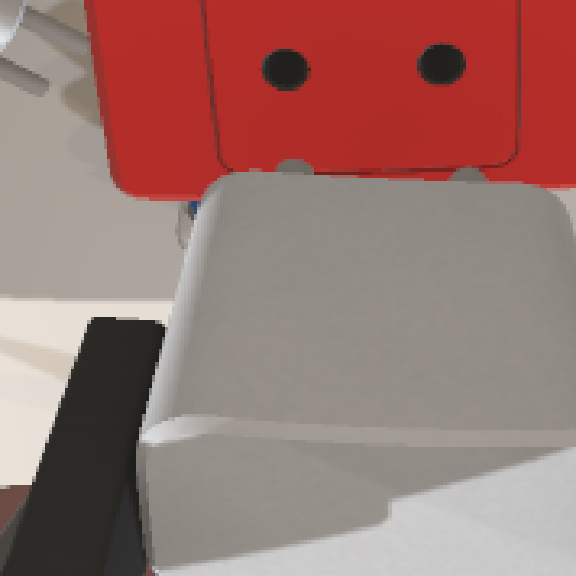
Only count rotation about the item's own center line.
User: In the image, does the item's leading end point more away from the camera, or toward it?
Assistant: away
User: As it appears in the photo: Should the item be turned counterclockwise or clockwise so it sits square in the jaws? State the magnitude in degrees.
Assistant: 4° counterclockwise
